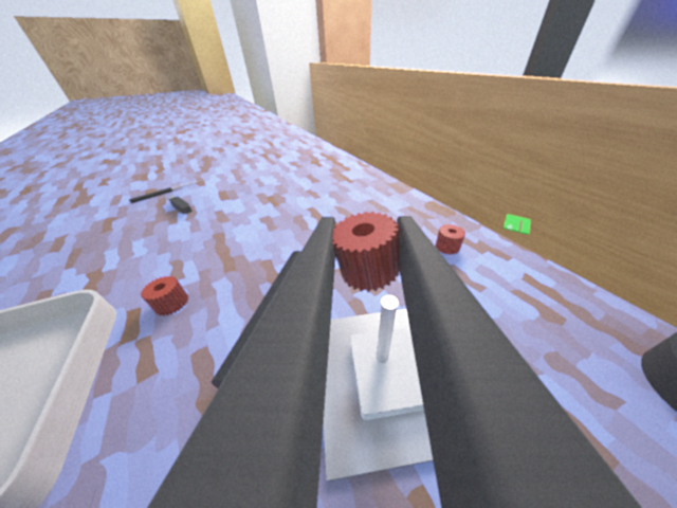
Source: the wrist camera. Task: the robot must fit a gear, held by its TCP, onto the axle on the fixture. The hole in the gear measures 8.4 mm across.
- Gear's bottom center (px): (370, 269)
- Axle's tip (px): (389, 302)
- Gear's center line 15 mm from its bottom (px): (365, 240)
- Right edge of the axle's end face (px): (398, 303)
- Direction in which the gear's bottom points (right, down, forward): [0.18, 0.75, 0.63]
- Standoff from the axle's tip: 21.1 mm
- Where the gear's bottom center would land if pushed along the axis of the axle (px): (369, 301)
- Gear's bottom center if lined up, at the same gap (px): (394, 269)

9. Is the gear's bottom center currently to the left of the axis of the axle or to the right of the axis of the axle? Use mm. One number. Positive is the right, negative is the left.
-9.5

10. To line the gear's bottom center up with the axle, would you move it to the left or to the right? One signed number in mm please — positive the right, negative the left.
9.5

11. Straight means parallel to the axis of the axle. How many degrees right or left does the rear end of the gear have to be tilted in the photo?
9° right.

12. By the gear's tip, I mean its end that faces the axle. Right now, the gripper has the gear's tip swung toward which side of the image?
Right
